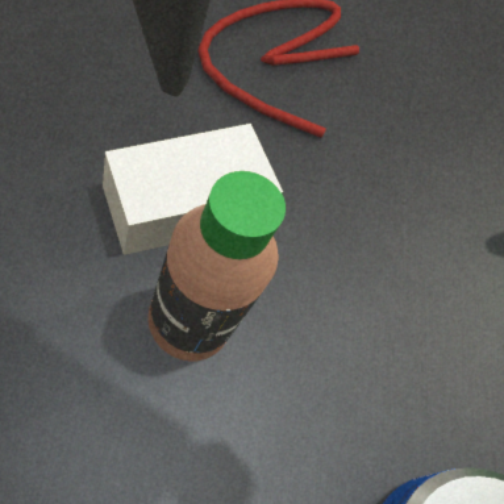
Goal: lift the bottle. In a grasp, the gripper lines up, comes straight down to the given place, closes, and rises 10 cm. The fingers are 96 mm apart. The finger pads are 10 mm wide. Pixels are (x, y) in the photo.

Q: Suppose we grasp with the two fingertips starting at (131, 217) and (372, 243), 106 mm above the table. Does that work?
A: Yes
